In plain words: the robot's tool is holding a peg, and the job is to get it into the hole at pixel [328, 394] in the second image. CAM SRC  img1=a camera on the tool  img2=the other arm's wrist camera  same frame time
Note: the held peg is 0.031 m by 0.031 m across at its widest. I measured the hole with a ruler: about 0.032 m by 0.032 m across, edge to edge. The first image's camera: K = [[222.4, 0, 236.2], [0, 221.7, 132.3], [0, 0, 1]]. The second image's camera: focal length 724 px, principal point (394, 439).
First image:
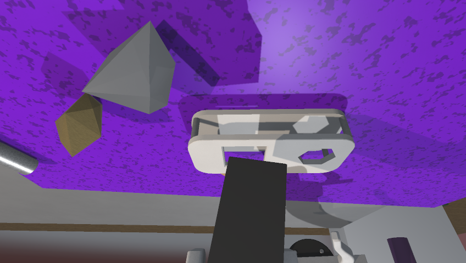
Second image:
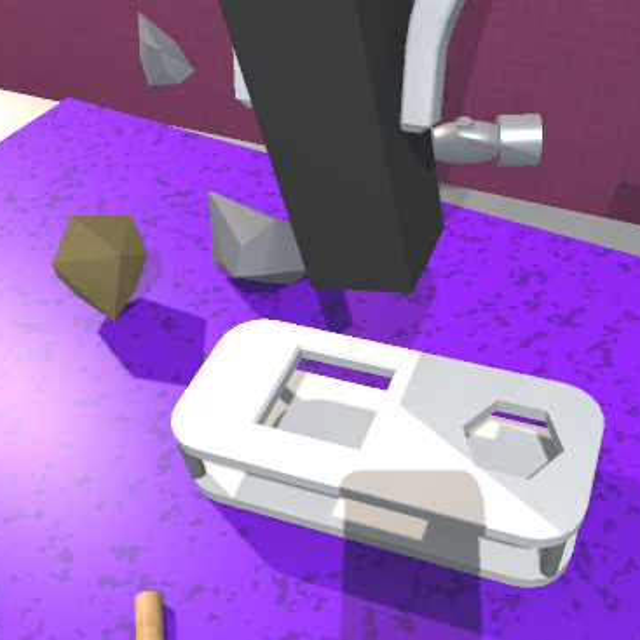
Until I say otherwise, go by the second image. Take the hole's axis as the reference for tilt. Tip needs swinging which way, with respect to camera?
Away from the camera.
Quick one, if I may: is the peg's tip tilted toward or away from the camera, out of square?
Toward
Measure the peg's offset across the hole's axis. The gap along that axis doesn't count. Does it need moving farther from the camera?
No.
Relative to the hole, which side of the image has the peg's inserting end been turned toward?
Right
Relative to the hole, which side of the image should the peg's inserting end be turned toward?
Left
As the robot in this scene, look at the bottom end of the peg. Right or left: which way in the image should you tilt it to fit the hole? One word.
left
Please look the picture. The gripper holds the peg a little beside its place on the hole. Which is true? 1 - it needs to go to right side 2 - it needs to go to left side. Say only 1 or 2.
2
